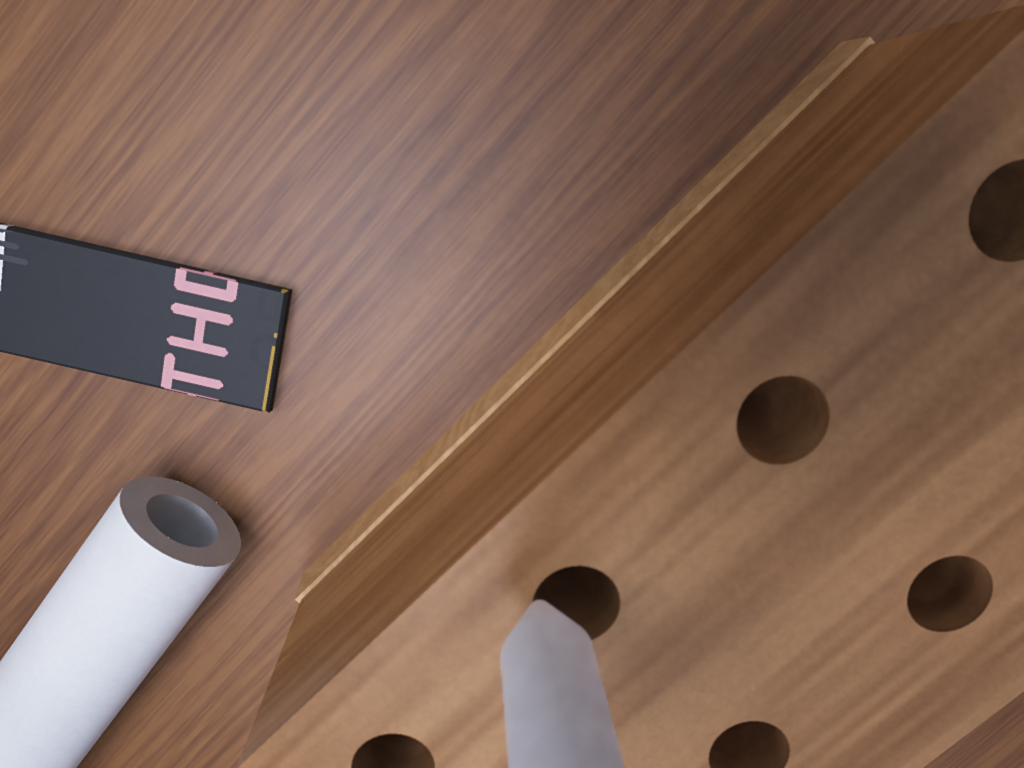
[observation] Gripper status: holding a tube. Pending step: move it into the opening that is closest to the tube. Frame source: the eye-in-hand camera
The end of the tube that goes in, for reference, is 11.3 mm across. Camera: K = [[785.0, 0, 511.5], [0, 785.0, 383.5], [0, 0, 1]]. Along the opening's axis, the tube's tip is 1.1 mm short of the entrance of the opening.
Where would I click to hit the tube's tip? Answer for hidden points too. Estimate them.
(539, 609)
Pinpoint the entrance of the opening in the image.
(576, 605)
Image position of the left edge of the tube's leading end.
(528, 611)
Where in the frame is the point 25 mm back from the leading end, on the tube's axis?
(562, 746)
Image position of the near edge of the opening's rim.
(569, 566)
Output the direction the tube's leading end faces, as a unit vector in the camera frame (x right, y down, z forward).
[-0.06, -0.29, 0.95]
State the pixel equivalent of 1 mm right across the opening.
7.4
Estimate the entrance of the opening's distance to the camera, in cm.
11.0 cm
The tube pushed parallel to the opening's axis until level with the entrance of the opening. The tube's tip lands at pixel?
(538, 604)
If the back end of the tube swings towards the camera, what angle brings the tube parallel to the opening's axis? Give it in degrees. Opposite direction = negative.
+0.3
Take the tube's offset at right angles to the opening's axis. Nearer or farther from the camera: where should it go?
farther
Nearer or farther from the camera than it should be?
nearer
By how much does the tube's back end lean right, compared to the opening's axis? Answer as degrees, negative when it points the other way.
+1.0
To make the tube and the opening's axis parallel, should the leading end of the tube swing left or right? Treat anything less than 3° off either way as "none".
none
